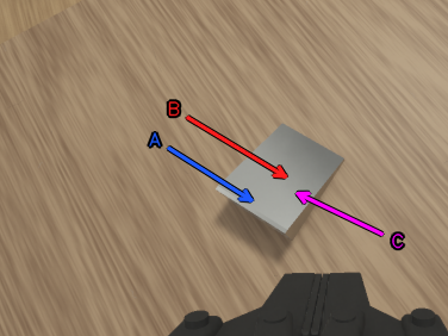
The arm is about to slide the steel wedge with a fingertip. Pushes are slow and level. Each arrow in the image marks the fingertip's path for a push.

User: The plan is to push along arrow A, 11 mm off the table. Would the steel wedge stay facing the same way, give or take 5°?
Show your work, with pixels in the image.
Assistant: The push goes from (169, 148) to (250, 199).
In the image, it goes mostly right.
The center of mass is at (278, 186).
The push's line passes below the center of mass.
Pushing right, below the center of mass, turns it counterclockwise.
Answer: No.
